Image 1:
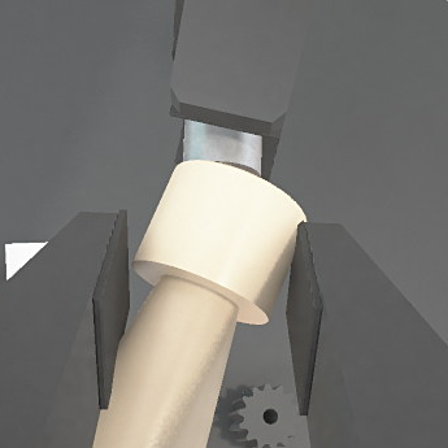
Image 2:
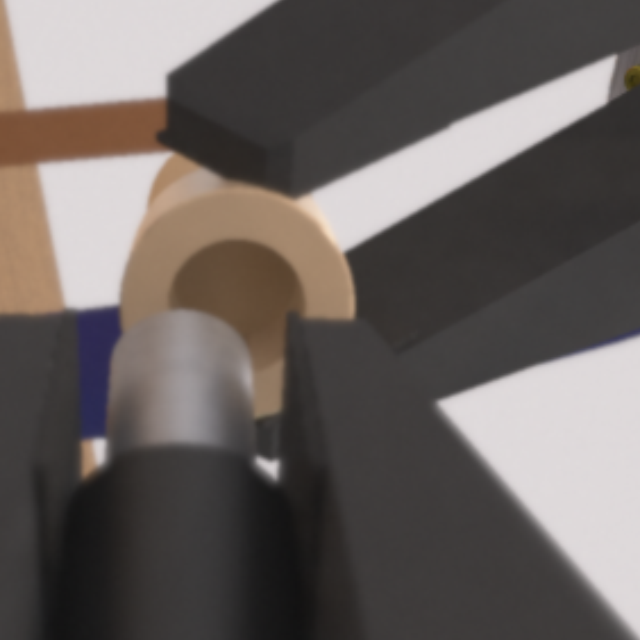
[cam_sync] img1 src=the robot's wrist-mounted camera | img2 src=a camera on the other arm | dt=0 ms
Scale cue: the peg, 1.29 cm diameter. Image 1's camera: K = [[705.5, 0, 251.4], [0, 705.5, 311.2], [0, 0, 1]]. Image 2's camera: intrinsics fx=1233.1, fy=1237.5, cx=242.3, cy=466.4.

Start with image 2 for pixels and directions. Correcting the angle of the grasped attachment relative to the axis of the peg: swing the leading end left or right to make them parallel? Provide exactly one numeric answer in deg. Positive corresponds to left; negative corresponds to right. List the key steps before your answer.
Leading end at (236, 308)
30 mm back along its center line: (232, 244)
If it were straight, that would be at (229, 155)
The difference has a component of 2.5 px right
At about 8.74 px/mm, that's 2.5 / 8.74 = 0.3 mm
Its tail end leans asin(0.3 / 30) = 1° that way, so its leading end points left
Answer: -1
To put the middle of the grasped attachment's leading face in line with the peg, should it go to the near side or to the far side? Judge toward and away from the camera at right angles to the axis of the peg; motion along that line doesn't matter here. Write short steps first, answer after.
Image 2: leading end at (236, 308), peg at (181, 368)
Image 1: leading end at (240, 198), peg at (221, 176)
Let g be the gap along the axis, d the offset away from image 2's camera, and s the offset to the right in image 2
s ≈ 5.2 mm
In image 2 it looks 5.7 mm out along the axis: 0.6 g - 0.8 d + 0.03 s = 5.7
In image 1 it looks 3.2 mm out along the axis: 0.93 g - 0.02 d - 0.36 s = 3.2
Solving: g = 5.4 mm, d = -2.9 mm
Answer: far side
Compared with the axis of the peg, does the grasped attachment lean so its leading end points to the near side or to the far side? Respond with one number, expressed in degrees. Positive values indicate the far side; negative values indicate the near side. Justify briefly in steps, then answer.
Leading end at (236, 308)
30 mm back along its center line: (232, 244)
If it were straight, that would be at (229, 155)
The difference has a component of 80.9 px to the far side
At about 7.81 px/mm, that's 80.9 / 7.81 = 10.4 mm
Its tail end leans asin(10.4 / 30) = 20° that way, so its leading end points to the near side
Answer: -20
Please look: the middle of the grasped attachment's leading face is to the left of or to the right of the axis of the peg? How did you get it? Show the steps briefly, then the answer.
Leading end at (236, 308), peg at (181, 368)
Gap along the axis ≈ 5.3 mm
Pushed straight on, it lands at (238, 342)
Its miss has a component of 57.2 px right
Scale that way ≈ 10.94 px/mm
Offset = 57.2 / 10.94 = 5.2 mm
Answer: right
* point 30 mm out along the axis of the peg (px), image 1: (215, 358)
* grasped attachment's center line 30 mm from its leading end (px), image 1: (165, 375)
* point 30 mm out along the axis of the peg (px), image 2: (183, 203)
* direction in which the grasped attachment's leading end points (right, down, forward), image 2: [0.02, 0.37, -0.93]
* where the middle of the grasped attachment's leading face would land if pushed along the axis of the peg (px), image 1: (241, 165)
